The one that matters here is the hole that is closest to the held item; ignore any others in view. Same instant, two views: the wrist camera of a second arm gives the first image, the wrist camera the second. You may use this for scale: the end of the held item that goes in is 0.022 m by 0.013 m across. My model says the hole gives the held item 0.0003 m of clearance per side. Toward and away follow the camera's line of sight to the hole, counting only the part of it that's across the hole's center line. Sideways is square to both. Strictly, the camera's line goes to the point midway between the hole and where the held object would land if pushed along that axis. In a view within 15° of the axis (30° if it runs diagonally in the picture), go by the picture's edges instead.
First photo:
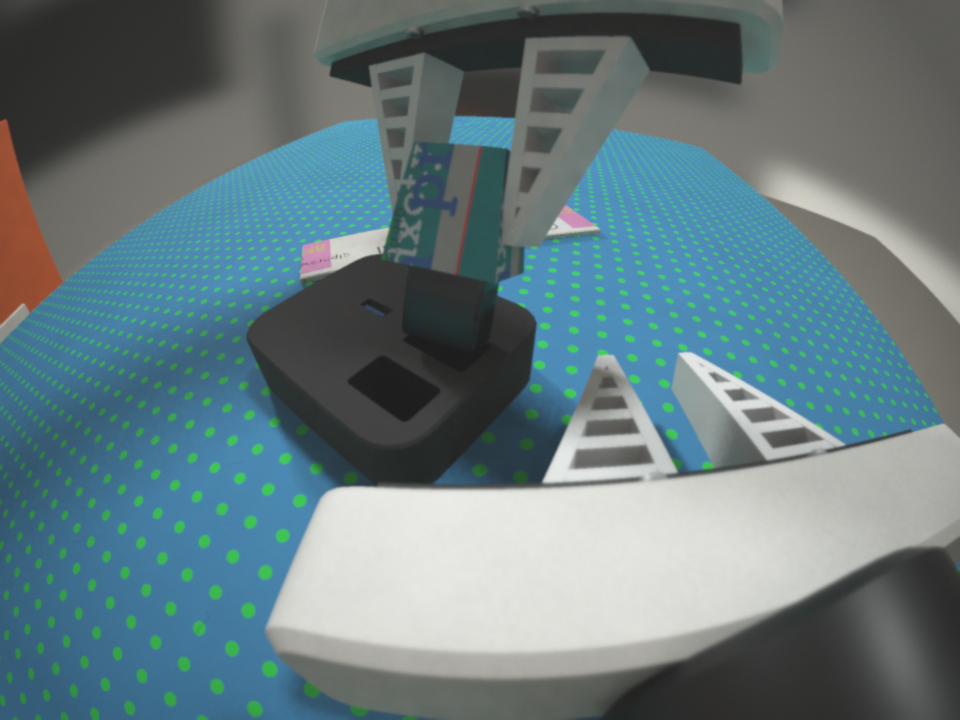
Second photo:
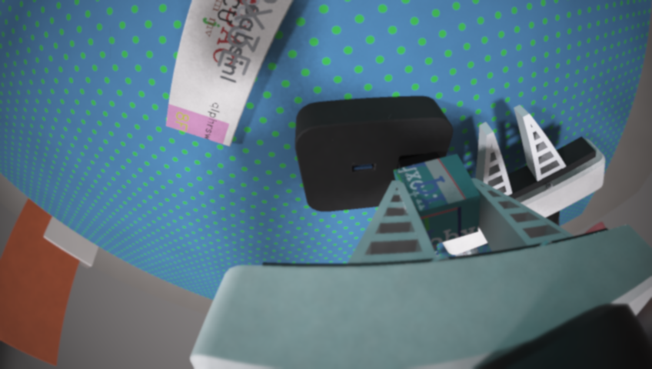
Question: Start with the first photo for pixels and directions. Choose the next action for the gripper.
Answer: Swing the held item's back end 11° left and 19° to the near side, pivoting on its tip. Turn it 13° clockwise, as seen from its back end. Then push it straight in.
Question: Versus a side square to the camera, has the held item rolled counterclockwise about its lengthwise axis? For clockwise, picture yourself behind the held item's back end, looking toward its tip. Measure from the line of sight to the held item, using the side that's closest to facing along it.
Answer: no
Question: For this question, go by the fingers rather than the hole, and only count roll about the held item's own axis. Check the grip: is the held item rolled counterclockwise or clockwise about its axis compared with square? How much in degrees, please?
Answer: 14° counterclockwise
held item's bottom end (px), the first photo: [445, 336]
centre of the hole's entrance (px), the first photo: [446, 343]
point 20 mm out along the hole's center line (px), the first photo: [442, 281]
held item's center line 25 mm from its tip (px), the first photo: [458, 246]
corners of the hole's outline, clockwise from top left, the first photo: [401, 340], [432, 317], [492, 346], [462, 373]
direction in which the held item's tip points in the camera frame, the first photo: [-0.15, 0.91, 0.37]
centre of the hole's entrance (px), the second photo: [417, 163]
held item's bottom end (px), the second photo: [418, 166]
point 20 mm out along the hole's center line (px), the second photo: [428, 191]
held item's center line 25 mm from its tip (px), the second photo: [432, 189]
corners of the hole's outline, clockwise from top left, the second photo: [399, 155], [438, 152], [433, 169], [396, 173]
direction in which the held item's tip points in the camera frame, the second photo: [0.05, -0.47, 0.88]
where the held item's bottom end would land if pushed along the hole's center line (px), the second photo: [417, 163]
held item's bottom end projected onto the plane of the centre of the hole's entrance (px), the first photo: [446, 343]
